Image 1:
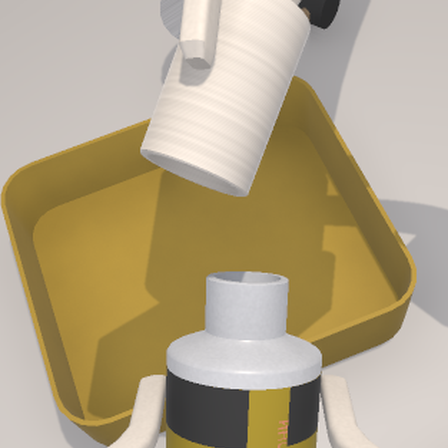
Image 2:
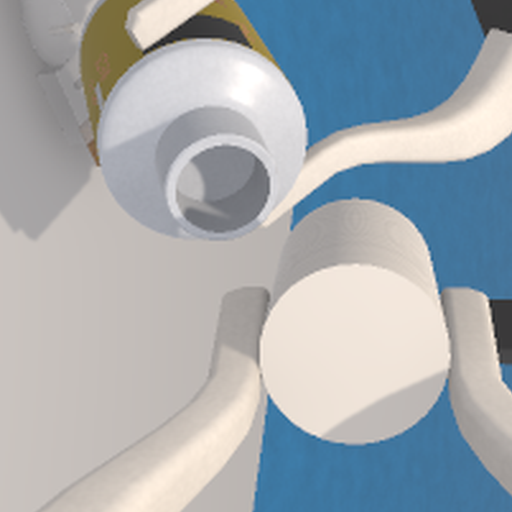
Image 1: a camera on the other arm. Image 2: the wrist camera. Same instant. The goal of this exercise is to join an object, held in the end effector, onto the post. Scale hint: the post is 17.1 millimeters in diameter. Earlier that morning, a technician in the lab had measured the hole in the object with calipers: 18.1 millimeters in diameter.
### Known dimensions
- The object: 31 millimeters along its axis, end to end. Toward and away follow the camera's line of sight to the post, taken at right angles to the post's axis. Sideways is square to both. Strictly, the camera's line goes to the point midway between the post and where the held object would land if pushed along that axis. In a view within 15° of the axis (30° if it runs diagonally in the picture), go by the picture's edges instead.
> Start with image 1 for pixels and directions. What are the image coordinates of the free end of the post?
(247, 277)

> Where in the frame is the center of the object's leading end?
(193, 175)

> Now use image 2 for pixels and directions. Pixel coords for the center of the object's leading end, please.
(355, 273)

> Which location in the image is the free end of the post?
(223, 189)

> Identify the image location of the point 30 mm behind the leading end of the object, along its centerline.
(354, 351)

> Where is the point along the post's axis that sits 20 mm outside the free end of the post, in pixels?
(250, 254)

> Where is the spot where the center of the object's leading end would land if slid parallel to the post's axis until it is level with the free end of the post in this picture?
(318, 209)

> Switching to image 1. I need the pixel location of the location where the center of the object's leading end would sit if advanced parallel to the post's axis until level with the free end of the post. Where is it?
(191, 283)

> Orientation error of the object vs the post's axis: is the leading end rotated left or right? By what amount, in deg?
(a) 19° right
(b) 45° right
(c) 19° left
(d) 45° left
c

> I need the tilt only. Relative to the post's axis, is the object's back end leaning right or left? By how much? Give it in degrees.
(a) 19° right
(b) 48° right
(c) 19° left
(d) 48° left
a

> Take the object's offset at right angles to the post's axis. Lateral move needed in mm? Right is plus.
11 mm

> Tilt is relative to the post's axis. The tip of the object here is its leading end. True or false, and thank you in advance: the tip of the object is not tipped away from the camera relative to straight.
True

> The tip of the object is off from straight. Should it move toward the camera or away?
away

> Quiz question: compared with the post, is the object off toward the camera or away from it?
Toward it
